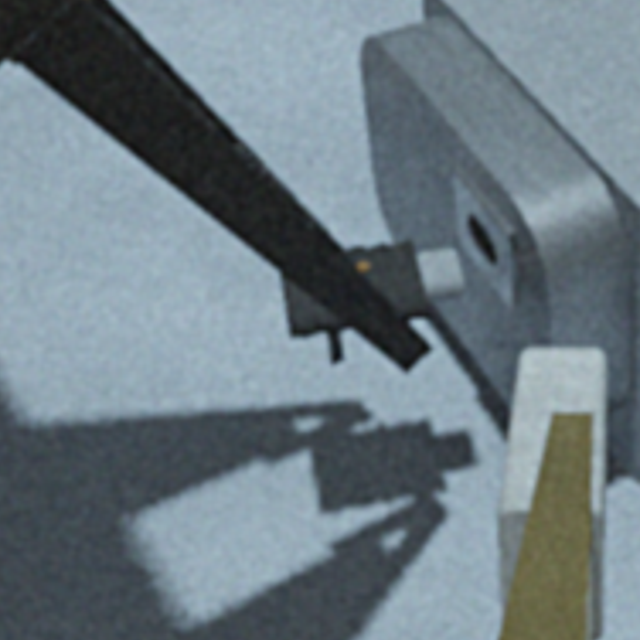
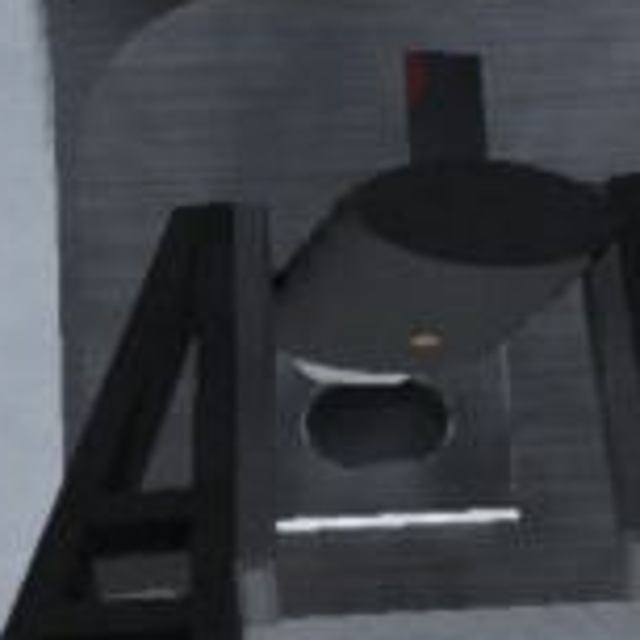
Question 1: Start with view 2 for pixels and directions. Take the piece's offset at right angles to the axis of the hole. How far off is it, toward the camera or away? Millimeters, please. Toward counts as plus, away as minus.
-3 mm
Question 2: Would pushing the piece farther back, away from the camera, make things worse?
Yes
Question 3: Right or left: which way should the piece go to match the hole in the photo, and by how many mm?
Right, 2 mm
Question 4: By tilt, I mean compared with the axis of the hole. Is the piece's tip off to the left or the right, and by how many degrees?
The left, 14°
